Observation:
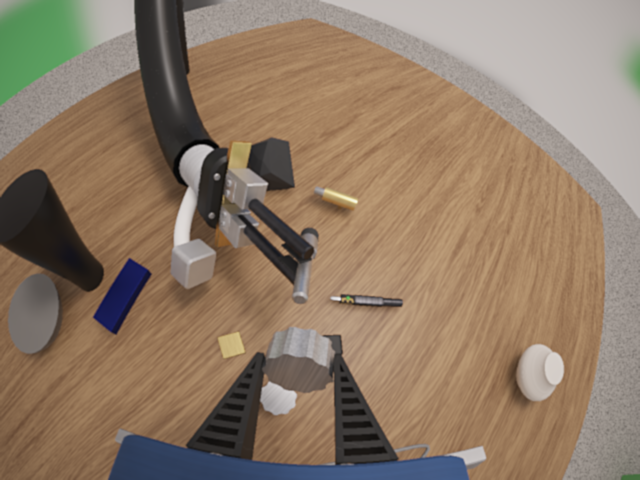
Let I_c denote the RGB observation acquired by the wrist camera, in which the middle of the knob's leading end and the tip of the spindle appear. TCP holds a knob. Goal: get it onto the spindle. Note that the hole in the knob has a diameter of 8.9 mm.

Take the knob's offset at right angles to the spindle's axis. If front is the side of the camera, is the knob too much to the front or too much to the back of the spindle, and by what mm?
Too much to the back, 3 mm.
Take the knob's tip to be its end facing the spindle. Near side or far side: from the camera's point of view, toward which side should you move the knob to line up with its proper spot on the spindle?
Near side
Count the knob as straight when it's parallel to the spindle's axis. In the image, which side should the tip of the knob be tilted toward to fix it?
Left
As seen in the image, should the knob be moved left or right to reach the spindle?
Left
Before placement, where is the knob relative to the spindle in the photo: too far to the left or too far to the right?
It's too far to the right.
